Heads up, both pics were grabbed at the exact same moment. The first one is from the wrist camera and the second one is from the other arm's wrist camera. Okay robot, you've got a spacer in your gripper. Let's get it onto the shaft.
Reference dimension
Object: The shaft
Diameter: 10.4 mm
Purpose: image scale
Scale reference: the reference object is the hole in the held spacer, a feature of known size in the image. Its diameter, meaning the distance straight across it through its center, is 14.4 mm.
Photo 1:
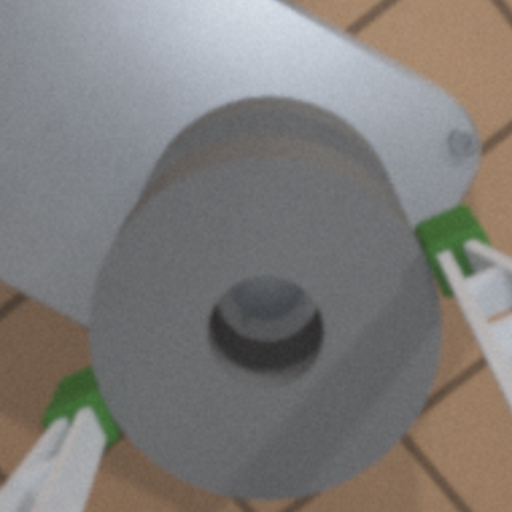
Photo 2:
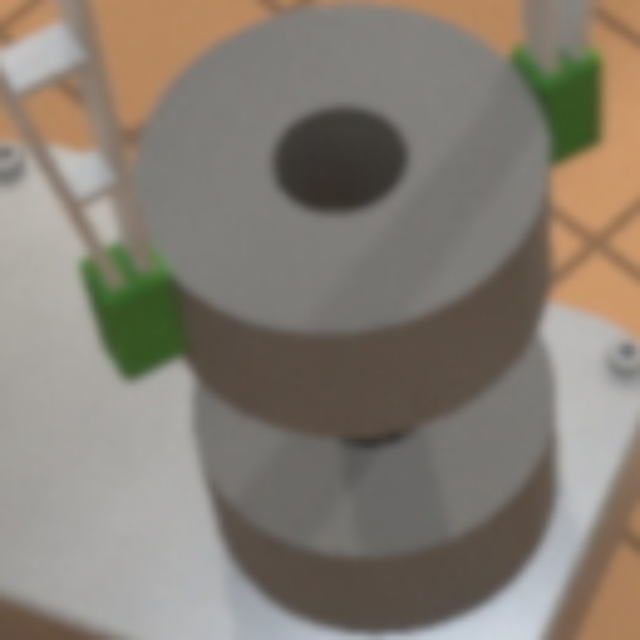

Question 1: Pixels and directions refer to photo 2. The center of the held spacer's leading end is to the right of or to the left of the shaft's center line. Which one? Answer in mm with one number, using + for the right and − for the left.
0.1

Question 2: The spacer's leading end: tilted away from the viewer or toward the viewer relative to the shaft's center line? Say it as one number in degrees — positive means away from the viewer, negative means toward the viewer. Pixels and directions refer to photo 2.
0

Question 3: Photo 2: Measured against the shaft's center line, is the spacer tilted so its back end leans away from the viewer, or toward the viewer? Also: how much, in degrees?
0°
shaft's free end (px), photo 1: [267, 284]
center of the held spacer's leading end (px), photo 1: [267, 290]
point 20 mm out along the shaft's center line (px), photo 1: [265, 324]
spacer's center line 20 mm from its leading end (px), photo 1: [265, 332]
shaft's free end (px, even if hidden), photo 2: [357, 289]
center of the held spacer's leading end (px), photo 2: [355, 272]
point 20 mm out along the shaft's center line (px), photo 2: [341, 180]
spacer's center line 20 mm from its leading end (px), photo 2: [339, 161]
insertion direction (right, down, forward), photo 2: [0.04, 0.49, 0.87]
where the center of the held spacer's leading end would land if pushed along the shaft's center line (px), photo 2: [358, 289]
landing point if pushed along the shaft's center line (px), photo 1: [267, 284]
